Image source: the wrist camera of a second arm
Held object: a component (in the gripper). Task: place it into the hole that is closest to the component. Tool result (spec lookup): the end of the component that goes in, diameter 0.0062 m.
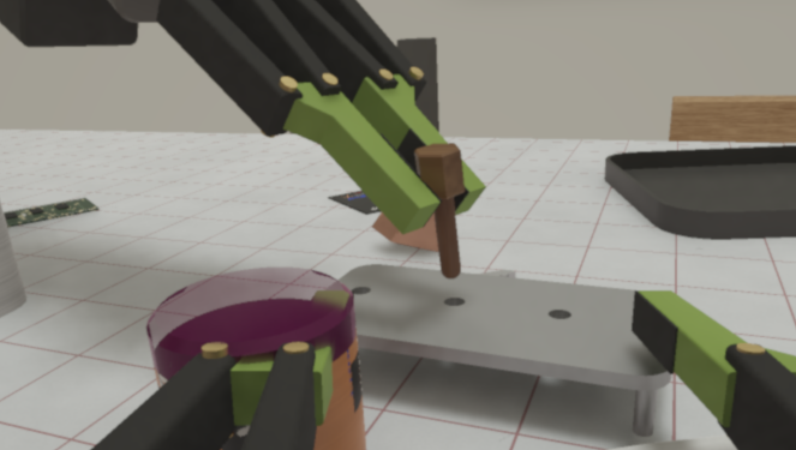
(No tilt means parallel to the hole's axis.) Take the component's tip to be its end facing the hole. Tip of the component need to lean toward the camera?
Yes
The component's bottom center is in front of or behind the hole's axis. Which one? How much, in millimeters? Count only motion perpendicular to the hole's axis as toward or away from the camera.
in front, 0.4 mm
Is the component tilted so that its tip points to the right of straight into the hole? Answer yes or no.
yes
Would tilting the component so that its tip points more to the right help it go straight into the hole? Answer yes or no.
no
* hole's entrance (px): (454,301)
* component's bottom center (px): (452,277)
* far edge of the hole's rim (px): (454,297)
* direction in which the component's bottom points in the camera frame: [0.13, 0.90, 0.42]
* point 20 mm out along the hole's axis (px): (452,240)
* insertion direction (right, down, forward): [0.05, 0.94, 0.35]
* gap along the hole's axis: 8.1 mm
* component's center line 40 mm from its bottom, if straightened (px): (448,146)
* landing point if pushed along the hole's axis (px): (452,302)
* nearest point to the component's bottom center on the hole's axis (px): (453,277)
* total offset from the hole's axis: 0.7 mm
